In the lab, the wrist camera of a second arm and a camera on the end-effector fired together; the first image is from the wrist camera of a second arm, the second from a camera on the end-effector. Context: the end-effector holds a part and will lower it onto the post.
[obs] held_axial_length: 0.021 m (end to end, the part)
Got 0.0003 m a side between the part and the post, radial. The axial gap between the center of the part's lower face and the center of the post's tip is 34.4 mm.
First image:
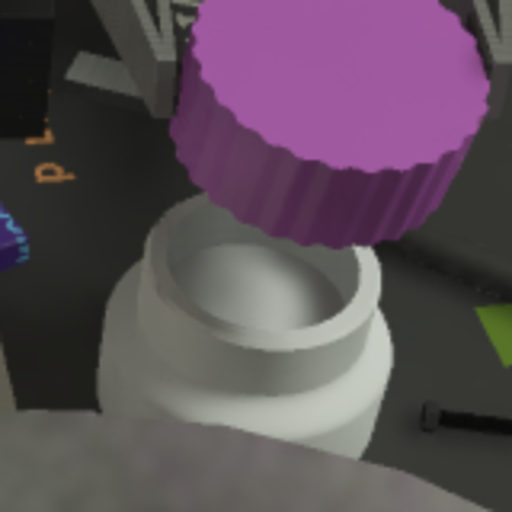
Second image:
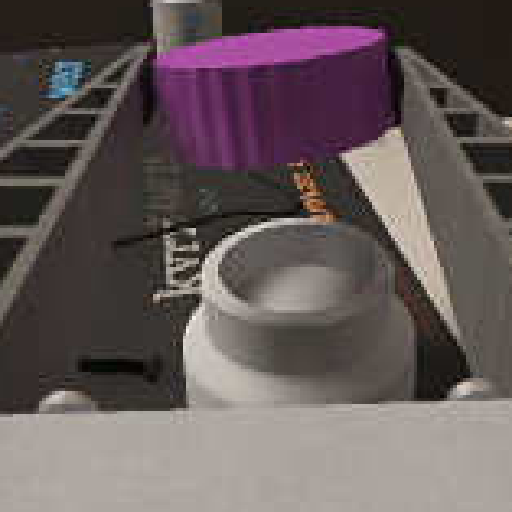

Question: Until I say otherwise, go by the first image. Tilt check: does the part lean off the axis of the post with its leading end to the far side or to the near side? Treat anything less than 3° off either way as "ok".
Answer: far side

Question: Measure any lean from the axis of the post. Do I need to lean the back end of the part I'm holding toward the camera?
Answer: No.

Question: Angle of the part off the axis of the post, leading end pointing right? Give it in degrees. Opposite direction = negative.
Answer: -6

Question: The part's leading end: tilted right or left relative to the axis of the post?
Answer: left

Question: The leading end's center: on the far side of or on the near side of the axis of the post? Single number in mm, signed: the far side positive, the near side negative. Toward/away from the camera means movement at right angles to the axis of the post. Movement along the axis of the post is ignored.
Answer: -1.9

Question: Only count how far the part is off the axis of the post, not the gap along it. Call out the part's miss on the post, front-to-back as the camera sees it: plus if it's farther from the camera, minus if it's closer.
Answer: -1.9 mm
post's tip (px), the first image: [263, 261]
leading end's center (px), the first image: [309, 137]
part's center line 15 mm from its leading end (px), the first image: [332, 80]
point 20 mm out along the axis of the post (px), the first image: [279, 185]
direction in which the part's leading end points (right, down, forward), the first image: [-0.11, 0.59, 0.80]
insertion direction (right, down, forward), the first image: [-0.04, 0.70, 0.71]
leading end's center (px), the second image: [279, 132]
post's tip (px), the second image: [297, 263]
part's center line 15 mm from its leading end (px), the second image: [272, 70]
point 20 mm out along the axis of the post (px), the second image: [294, 192]
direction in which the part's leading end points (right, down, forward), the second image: [0.10, 0.97, 0.23]
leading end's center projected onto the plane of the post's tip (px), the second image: [285, 258]
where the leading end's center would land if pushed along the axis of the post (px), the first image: [279, 271]

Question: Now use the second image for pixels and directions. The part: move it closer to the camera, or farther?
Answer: Closer

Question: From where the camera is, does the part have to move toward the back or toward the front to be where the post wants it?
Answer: front
